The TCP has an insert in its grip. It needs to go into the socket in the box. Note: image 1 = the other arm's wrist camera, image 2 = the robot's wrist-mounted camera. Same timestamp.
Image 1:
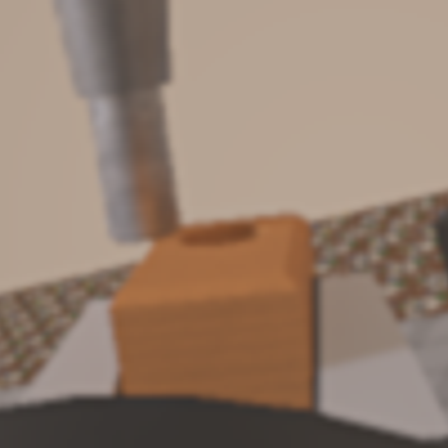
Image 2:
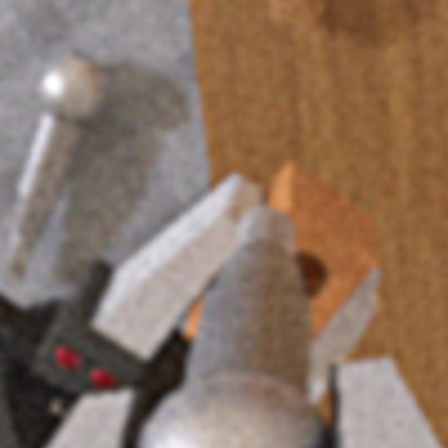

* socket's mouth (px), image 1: [224, 235]
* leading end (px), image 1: [146, 234]
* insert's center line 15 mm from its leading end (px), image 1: [126, 106]
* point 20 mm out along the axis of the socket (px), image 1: [201, 57]
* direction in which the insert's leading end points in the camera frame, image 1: [0.11, 0.97, 0.24]
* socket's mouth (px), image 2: [300, 279]
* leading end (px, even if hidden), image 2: [266, 230]
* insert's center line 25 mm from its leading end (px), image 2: [258, 298]
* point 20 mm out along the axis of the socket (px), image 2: [300, 335]
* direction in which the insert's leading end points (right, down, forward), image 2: [-0.03, -0.45, 0.89]
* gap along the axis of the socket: 0 mm
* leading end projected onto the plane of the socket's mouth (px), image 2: [266, 229]
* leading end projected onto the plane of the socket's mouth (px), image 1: [146, 236]
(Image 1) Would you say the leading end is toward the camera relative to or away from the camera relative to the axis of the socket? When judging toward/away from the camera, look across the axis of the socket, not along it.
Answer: away
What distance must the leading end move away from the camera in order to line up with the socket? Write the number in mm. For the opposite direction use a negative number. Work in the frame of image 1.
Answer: -5
